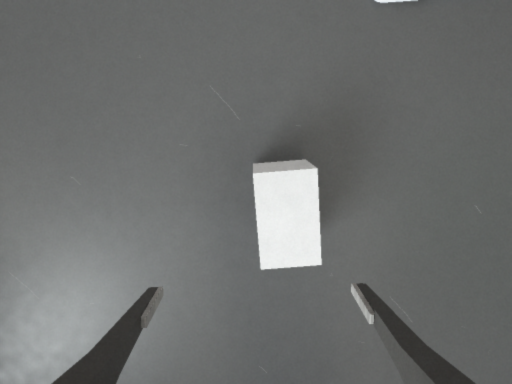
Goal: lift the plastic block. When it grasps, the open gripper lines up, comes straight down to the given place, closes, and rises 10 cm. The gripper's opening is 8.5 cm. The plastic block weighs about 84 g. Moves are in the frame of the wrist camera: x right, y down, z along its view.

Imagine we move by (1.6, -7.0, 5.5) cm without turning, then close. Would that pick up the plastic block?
No.

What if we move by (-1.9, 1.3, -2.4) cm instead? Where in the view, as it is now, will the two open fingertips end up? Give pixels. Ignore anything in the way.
(96, 342) and (319, 338)

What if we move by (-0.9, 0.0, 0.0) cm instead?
(144, 290) and (331, 287)

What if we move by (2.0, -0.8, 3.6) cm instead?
(217, 257) and (368, 254)

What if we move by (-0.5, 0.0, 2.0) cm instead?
(164, 279) and (330, 276)
